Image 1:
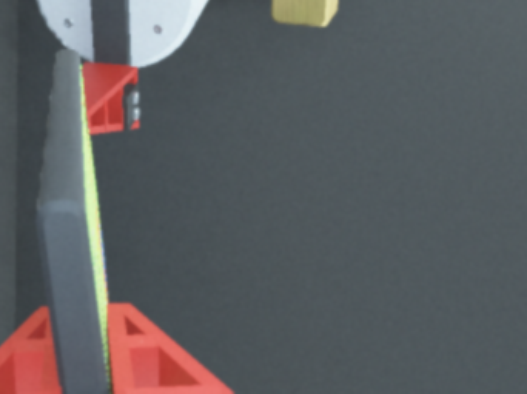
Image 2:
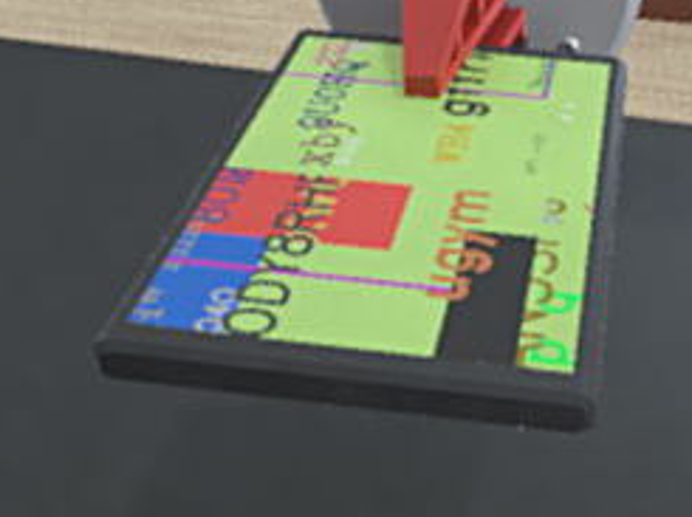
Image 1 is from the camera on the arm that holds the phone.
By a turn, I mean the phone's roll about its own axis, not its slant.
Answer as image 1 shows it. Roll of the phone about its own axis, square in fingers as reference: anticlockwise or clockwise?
Anticlockwise
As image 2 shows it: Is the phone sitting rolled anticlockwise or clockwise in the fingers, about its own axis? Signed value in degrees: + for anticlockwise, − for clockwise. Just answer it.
-5
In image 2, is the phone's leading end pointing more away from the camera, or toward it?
Toward
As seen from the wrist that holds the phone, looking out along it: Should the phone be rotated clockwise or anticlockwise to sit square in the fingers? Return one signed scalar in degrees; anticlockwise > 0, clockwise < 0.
-5
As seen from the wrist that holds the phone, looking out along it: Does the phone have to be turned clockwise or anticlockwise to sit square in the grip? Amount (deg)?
5 degrees clockwise
